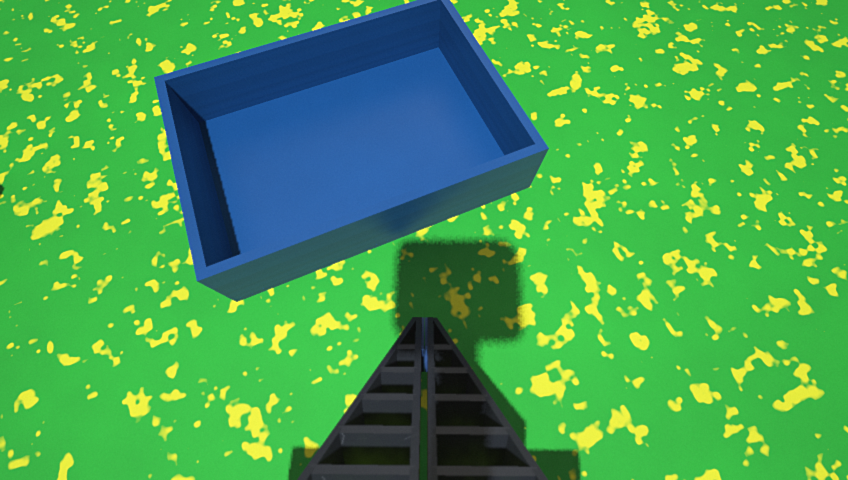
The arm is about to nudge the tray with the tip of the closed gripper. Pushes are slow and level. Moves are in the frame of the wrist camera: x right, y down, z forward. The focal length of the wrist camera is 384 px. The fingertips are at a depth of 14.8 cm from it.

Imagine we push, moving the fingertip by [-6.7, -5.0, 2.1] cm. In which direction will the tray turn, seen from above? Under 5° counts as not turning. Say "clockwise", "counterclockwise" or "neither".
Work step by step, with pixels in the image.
The push goes from [424, 328] to [271, 204].
In the image, it goes mostly left.
The center of mass is at [351, 141].
The push's line passes below the center of mass.
Pushing left, below the center of mass, turns it clockwise.
Answer: clockwise

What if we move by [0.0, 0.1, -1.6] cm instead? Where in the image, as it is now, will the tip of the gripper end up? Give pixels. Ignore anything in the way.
[424, 342]
